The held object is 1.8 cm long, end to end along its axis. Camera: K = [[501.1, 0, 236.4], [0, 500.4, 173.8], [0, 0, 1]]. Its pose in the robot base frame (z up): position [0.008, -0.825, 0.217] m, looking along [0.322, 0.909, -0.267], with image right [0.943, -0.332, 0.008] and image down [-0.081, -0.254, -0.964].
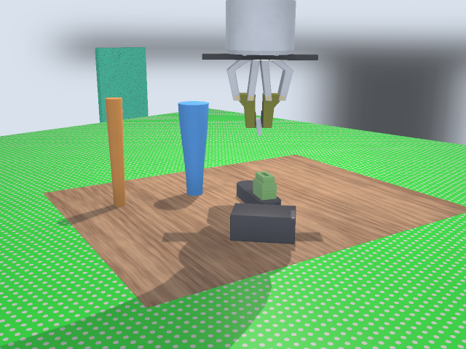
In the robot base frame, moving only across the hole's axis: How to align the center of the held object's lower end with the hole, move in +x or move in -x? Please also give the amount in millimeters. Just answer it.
+x, 5.1 mm
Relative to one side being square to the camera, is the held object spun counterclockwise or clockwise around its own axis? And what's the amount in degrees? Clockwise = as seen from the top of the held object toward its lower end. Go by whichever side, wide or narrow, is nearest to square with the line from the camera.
Can't tell exactly from this view: somewhere between 6 degrees clockwise and 30 degrees counterclockwise. I'd look again from closer, or from another side.
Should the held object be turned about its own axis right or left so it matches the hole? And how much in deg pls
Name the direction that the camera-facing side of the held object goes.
Unclear from this view: somewhere between 11 degrees right and 47 degrees right. I'd look again from closer, or from another side.
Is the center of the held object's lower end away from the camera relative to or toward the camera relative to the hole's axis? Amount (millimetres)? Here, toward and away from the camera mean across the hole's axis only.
Hard to tell from this view: probably between 10.0 mm toward and 8.0 mm away. I'd look again from closer, or from another side.
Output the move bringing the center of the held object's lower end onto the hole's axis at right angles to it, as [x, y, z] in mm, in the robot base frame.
[5.1, -6.5, 0.0]
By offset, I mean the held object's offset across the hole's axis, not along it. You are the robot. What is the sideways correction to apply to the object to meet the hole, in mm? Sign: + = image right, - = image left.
+7.2 mm
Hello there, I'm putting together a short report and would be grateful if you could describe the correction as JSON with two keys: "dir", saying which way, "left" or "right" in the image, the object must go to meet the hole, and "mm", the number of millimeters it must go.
{"dir": "right", "mm": 7.2}
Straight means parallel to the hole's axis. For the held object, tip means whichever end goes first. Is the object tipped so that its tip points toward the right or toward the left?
Its tip points toward the right.
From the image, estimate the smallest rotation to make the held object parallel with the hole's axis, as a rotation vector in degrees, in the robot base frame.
[2, 8, 0]
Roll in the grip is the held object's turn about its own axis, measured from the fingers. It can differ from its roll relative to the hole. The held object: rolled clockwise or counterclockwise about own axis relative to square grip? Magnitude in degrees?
Unclear from this view: probably between 11 degrees clockwise and 24 degrees counterclockwise. A closer look or another angle would help.
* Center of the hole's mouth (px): x=264, y=174
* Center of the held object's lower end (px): x=259, y=133
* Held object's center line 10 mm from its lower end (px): x=258, y=125
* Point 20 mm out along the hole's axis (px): x=265, y=157
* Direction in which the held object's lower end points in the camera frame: [0.14, 0.95, 0.27]
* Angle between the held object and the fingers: 8 degrees
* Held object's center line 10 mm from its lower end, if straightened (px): x=259, y=125
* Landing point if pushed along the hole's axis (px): x=258, y=173
